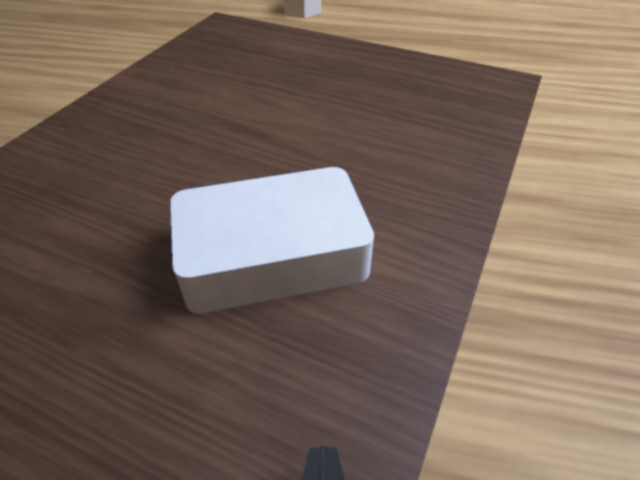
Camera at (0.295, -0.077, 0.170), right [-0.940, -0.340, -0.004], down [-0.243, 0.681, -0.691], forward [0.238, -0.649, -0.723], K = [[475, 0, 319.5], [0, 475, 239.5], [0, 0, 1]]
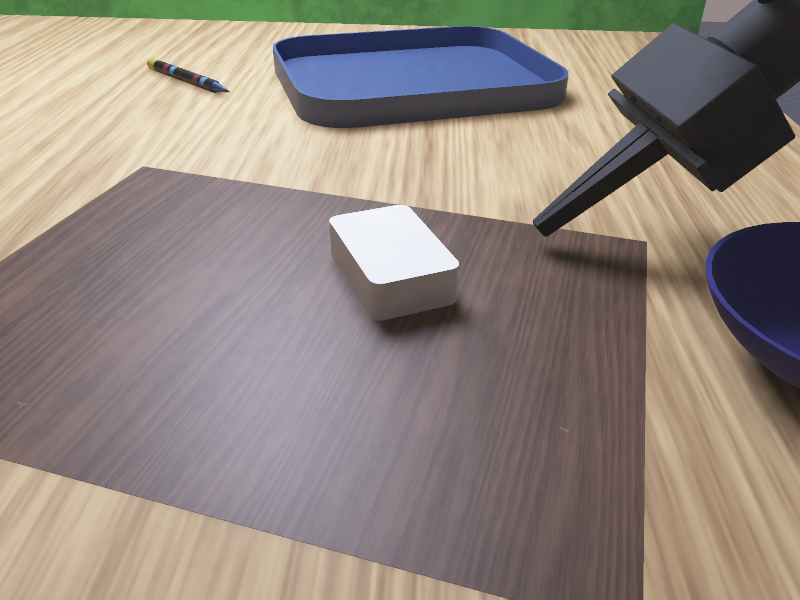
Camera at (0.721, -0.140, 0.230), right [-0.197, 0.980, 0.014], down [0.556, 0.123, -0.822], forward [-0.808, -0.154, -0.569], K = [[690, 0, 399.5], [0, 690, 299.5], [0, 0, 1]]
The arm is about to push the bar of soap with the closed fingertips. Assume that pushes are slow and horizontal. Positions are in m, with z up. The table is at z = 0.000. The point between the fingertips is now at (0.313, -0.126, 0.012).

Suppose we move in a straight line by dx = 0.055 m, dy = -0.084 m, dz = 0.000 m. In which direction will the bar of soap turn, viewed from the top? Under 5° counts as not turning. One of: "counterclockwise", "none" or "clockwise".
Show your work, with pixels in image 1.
The push goes from (323, 463) to (272, 239).
In image 1, it goes mostly up.
The center of mass is at (270, 235).
The push's line passes through the center of mass.
Pushing up, through the center of mass, slides it with almost no turn.
Answer: none

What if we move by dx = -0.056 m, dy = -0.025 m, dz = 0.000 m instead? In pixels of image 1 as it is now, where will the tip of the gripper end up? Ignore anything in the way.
(512, 447)

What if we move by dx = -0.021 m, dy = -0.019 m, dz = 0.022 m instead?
(410, 398)

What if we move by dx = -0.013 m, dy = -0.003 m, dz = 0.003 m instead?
(364, 466)

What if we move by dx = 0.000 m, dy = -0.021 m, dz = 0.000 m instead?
(343, 403)
